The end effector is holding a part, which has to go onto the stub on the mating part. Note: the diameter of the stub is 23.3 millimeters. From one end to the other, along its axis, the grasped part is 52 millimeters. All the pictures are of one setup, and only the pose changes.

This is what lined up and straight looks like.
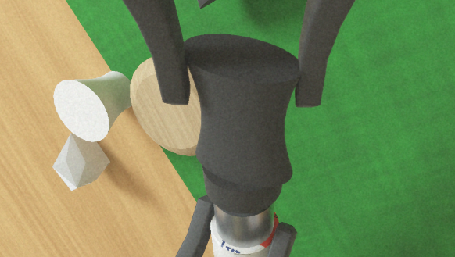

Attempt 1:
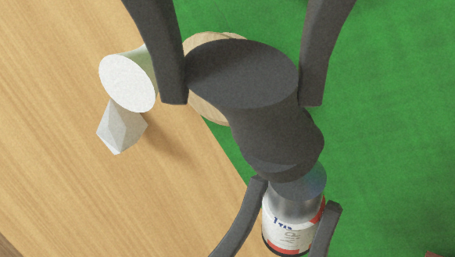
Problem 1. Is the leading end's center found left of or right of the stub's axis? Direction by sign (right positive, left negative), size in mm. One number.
-6.5
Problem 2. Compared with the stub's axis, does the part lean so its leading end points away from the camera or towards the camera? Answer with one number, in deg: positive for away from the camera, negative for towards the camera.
15
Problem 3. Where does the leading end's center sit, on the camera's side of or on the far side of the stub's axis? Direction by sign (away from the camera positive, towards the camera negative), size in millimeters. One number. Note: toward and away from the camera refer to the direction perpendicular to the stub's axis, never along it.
2.8
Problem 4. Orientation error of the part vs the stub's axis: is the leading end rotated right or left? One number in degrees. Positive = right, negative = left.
16
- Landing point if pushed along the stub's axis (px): [282, 168]
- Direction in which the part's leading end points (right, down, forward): [0.28, 0.33, 0.90]
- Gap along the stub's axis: 13.8 mm

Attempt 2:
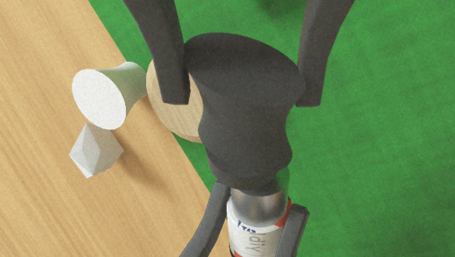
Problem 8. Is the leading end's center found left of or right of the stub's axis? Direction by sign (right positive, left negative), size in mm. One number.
-5.7
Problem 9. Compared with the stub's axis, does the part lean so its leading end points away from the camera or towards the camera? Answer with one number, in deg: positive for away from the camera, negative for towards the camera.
18
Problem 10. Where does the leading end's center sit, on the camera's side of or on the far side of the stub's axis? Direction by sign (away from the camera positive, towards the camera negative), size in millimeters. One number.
1.7
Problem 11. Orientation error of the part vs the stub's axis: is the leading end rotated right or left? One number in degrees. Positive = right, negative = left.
0
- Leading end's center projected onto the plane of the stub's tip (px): [245, 170]
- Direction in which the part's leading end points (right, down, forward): [-0.03, 0.41, 0.91]
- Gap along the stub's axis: 7.9 mm
